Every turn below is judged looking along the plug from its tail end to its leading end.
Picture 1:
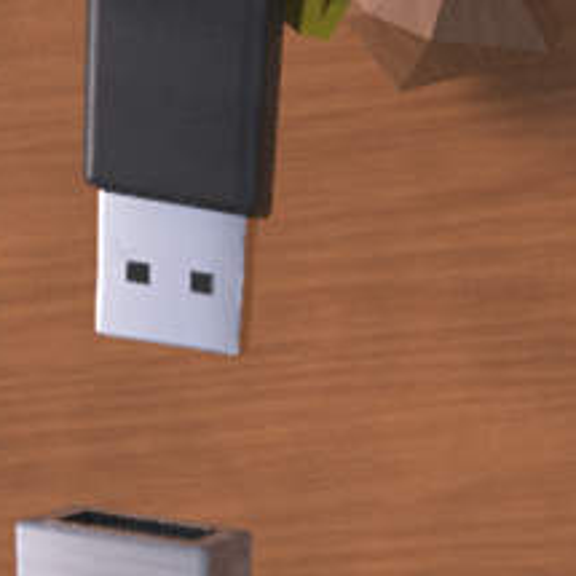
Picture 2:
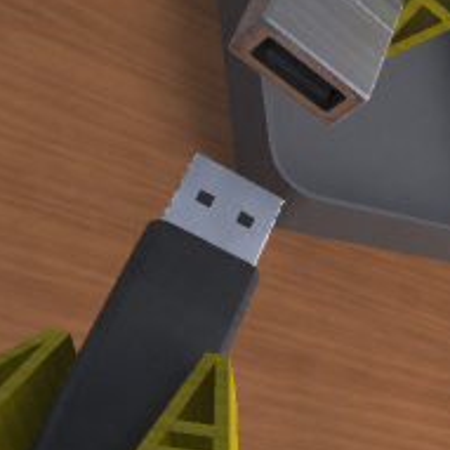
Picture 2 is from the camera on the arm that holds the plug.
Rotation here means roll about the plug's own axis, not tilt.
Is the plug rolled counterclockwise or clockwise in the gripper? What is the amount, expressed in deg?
clockwise, 32 degrees
